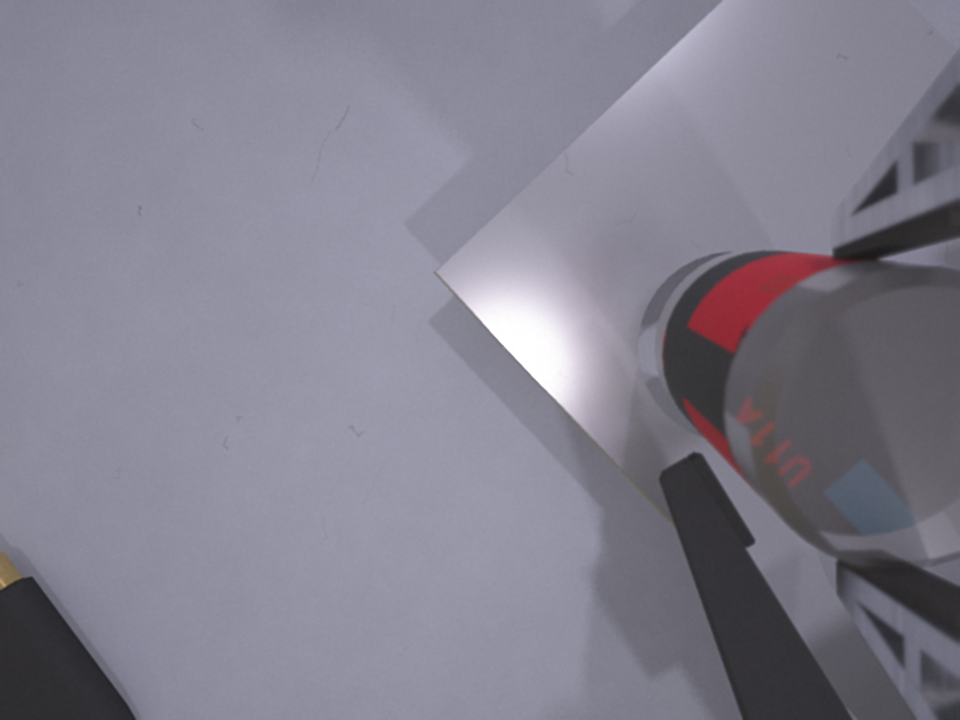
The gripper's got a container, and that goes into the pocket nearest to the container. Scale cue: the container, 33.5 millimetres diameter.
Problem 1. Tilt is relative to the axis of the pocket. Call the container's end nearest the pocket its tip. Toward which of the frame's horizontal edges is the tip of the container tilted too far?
Toward the top edge

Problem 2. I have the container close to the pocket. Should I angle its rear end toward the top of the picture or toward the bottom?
Top

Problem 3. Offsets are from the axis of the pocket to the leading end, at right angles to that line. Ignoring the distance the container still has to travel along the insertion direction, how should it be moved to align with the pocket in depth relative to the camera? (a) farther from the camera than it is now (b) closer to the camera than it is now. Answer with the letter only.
a

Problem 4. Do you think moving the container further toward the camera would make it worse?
Yes
